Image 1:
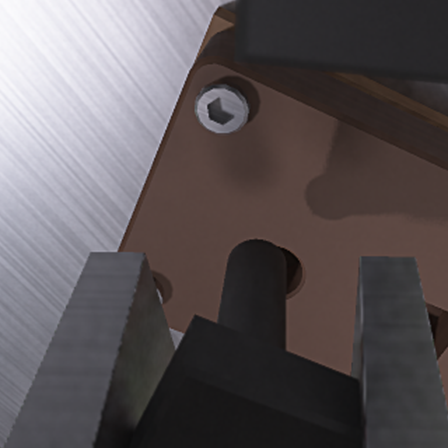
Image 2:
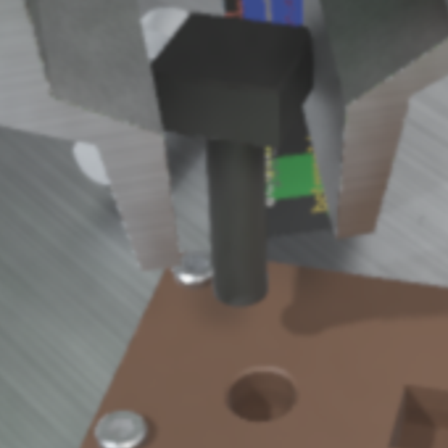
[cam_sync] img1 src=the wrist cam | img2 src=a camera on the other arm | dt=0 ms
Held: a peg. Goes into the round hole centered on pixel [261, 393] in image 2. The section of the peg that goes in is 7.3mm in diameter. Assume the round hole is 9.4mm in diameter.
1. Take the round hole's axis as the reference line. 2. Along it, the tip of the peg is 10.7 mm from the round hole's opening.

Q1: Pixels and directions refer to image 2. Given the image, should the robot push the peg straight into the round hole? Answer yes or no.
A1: No. Tilt the peg's tail end 3 deg left and 5 deg towards the camera, pivoting on its tip. Move the peg 1 mm right and 9 mm towards the camera. Then guide it straight in.
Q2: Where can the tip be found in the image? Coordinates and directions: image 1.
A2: (256, 265)
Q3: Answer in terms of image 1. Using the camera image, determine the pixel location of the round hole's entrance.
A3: (270, 274)
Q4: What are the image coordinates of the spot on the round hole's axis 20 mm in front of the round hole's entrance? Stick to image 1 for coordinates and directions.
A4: (255, 373)
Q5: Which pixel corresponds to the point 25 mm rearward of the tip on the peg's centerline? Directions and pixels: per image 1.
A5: (244, 407)
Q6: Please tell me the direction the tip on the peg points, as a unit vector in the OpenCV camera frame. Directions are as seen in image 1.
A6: [-0.04, -0.40, 0.91]
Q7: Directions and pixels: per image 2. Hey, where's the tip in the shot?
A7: (240, 289)
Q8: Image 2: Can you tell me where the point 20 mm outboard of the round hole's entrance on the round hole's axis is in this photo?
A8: (250, 280)
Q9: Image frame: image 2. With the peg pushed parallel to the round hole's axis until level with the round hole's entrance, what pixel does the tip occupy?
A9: (246, 348)
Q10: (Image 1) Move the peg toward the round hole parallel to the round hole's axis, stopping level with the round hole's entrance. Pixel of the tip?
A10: (264, 220)
